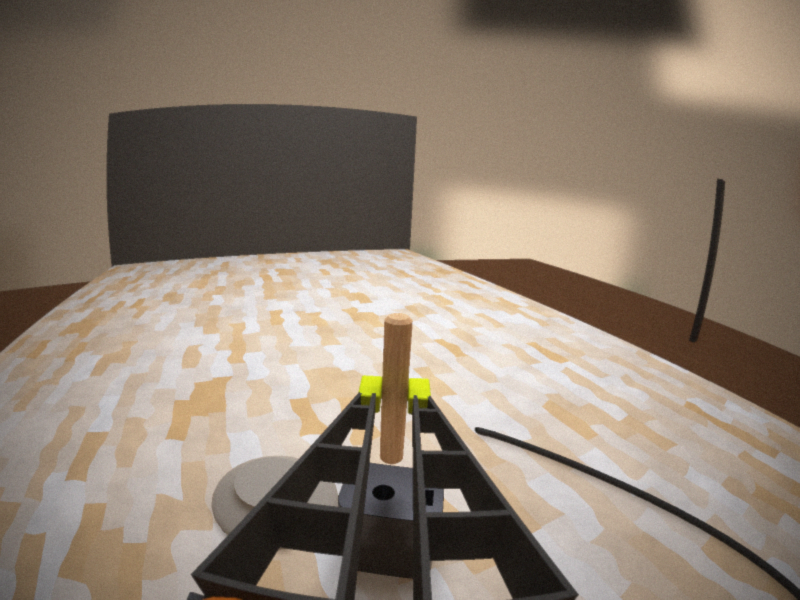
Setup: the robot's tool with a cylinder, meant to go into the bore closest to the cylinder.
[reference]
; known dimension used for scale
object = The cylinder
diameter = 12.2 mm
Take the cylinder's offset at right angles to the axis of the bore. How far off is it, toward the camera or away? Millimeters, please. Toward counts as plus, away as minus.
-2.0 mm

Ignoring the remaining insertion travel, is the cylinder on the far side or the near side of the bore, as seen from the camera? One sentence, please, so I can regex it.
It is on the far side.

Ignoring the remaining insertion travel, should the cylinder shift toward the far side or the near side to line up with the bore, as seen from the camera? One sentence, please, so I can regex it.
It should shift toward the near side.

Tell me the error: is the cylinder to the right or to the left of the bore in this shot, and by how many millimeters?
To the right, 3.4 millimeters

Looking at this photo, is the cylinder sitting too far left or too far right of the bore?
It's sitting too far right.

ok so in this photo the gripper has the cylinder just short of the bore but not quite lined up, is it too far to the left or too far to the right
too far to the right
